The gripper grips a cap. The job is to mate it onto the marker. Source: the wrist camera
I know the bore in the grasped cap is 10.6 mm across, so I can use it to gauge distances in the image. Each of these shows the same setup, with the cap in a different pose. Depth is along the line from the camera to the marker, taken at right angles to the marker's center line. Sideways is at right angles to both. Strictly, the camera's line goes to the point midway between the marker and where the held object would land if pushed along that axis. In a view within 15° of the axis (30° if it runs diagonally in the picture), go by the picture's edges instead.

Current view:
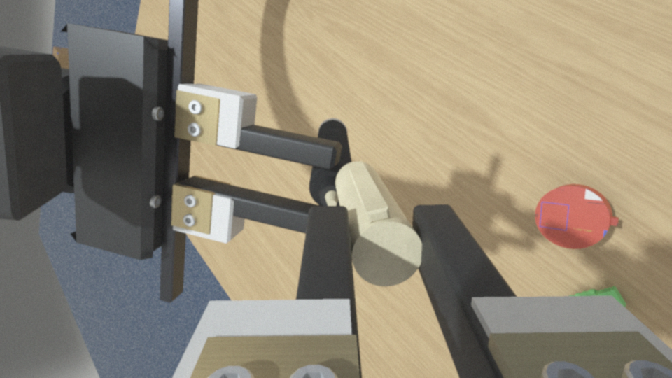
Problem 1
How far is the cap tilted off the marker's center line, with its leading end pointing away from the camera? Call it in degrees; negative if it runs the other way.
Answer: 3

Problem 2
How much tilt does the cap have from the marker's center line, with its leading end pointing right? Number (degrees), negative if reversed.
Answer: -4

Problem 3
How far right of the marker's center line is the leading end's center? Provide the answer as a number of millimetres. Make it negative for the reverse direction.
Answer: 8.9

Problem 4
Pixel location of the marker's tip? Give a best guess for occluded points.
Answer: [332, 204]

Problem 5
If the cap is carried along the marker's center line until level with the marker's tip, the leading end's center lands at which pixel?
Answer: [356, 180]

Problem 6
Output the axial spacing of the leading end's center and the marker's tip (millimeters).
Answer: 1.8

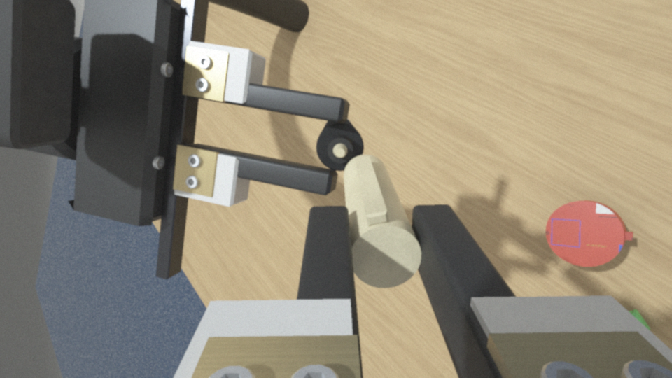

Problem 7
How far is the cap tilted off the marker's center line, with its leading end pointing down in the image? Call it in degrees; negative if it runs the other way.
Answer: -8

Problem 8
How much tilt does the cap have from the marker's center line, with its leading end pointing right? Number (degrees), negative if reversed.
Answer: 0

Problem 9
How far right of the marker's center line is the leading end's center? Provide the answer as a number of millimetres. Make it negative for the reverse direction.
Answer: 8.2

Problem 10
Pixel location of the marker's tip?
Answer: [340, 152]

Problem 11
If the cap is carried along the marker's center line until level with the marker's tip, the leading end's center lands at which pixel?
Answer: [364, 174]

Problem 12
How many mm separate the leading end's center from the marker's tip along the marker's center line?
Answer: Can't tell exactly from nearly end-on: probably 0 to 12 mm. A look from the side would help.

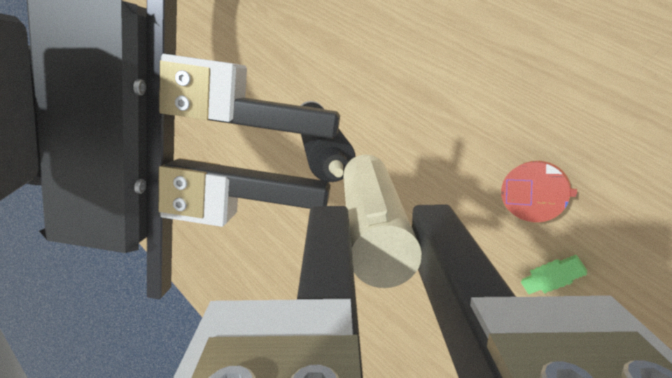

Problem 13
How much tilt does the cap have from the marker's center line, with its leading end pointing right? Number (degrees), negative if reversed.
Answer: 7

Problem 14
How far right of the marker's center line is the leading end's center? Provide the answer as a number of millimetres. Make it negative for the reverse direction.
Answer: 7.1

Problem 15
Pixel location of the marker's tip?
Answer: [338, 172]

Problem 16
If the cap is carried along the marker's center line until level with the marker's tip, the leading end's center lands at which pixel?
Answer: [364, 174]

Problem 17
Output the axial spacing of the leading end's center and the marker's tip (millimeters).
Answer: 1.4

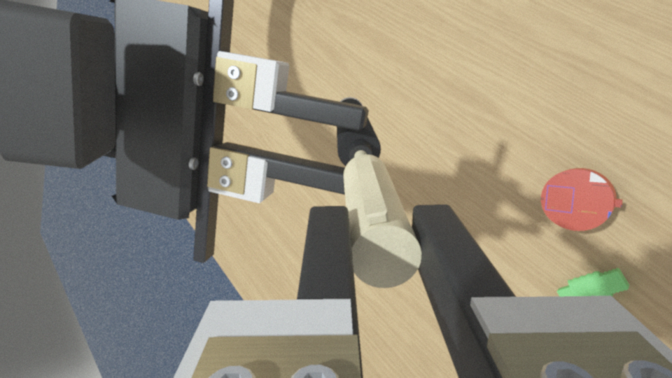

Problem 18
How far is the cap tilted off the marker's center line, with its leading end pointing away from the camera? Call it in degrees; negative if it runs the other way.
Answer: 0

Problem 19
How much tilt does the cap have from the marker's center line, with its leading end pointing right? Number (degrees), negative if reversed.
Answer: 0

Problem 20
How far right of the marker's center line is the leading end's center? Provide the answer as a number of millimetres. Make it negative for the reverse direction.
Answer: 0.0

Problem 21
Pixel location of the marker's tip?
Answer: [361, 161]

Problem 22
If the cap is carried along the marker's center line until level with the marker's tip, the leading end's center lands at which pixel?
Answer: [361, 161]

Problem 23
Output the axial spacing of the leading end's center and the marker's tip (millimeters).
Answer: 16.4

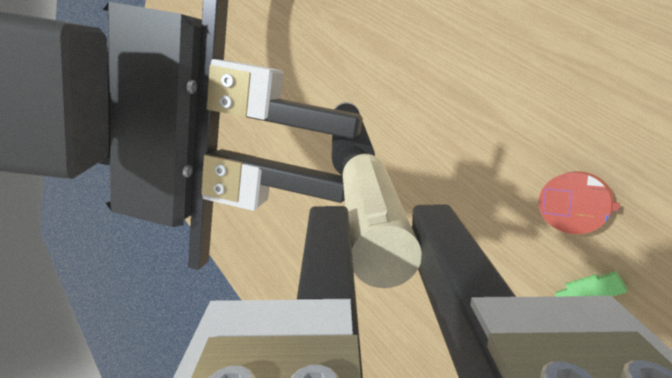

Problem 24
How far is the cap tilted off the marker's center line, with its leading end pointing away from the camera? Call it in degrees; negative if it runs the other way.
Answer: 0

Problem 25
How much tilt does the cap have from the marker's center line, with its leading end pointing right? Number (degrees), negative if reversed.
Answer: 0

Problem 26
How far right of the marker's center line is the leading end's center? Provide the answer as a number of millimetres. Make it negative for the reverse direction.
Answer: 2.7

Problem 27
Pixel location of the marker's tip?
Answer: [355, 169]

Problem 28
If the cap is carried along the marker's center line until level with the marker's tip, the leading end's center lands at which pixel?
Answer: [361, 162]

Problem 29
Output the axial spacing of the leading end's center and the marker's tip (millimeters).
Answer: 15.0

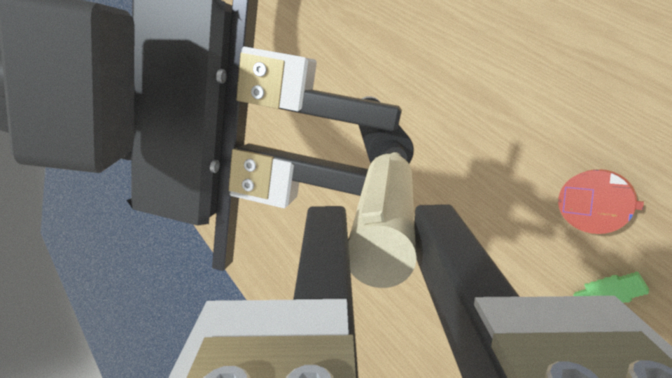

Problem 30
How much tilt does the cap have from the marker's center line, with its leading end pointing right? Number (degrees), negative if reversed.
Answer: 9

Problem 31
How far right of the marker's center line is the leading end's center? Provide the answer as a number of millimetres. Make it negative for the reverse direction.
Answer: -3.9

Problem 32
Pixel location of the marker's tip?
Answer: [397, 164]

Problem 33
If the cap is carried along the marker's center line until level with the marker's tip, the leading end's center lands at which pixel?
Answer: [386, 167]

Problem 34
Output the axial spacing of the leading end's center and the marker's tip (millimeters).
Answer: 7.7

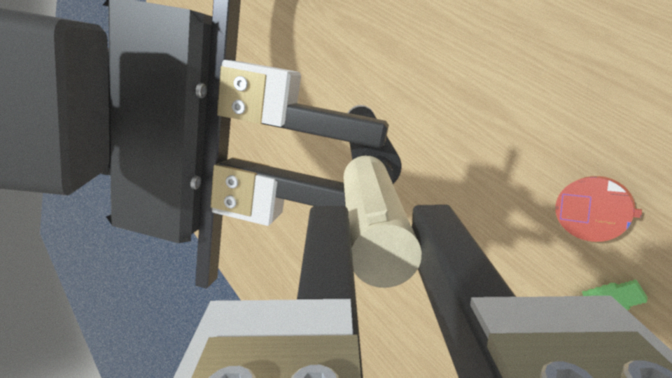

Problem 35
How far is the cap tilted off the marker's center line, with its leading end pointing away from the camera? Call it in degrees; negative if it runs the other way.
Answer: 1

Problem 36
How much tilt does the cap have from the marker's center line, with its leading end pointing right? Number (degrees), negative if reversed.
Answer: 0

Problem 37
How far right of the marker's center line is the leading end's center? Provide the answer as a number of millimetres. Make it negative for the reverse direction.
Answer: -5.0

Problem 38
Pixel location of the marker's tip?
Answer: [383, 182]

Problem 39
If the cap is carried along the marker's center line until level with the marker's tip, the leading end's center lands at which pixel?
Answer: [365, 176]

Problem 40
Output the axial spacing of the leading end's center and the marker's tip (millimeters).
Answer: 0.2

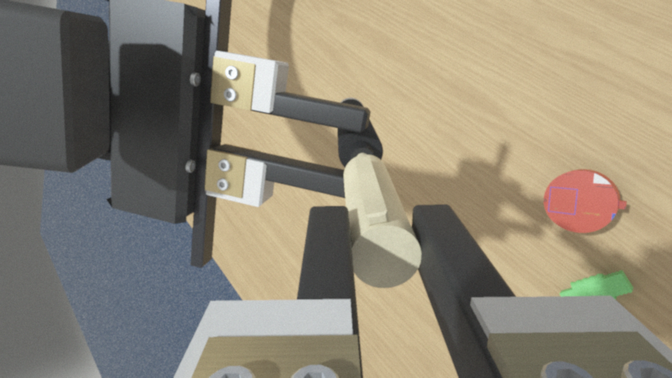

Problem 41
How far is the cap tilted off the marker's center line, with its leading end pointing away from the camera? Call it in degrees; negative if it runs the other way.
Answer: 0

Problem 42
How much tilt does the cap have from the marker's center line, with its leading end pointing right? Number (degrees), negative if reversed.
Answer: 0

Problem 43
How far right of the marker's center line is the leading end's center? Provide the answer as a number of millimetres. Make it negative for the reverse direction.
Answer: -0.4

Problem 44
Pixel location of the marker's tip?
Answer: [363, 164]

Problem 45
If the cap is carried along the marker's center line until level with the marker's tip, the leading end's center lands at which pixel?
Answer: [362, 164]

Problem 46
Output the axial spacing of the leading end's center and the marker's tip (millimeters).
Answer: 11.9
